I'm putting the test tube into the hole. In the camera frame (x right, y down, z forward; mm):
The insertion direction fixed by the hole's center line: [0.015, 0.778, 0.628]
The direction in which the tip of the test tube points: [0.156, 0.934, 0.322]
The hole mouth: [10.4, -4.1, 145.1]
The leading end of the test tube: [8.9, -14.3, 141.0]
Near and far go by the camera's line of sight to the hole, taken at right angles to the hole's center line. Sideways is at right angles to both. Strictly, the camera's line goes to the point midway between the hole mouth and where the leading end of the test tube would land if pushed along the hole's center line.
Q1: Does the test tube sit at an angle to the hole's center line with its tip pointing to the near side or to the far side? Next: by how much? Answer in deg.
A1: Near side, 19°
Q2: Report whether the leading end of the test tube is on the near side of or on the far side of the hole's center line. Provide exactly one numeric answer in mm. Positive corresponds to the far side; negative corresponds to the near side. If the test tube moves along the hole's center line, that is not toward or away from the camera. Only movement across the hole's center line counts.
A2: 3
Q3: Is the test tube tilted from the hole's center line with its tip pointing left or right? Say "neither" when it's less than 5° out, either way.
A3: Right
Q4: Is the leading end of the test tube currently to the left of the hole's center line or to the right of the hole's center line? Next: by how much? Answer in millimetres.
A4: Left, 2 mm
